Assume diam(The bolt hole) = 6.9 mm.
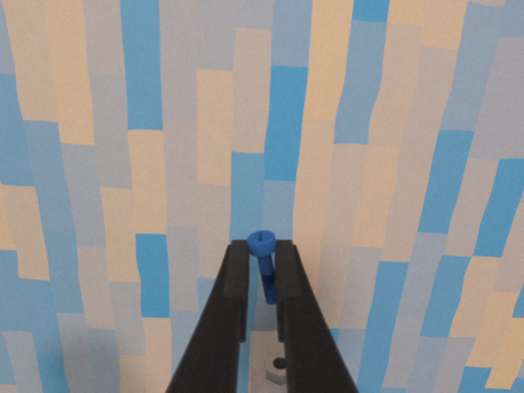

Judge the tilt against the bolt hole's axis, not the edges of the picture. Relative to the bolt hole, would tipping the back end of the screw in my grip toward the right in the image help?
Yes
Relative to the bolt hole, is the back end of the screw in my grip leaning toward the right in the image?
No
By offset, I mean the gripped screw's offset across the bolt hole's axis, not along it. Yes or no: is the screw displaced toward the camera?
No
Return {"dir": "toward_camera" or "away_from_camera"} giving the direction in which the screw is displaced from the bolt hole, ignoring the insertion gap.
{"dir": "away_from_camera"}
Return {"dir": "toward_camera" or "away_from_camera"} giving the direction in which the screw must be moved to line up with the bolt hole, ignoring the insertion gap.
{"dir": "toward_camera"}
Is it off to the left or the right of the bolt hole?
left
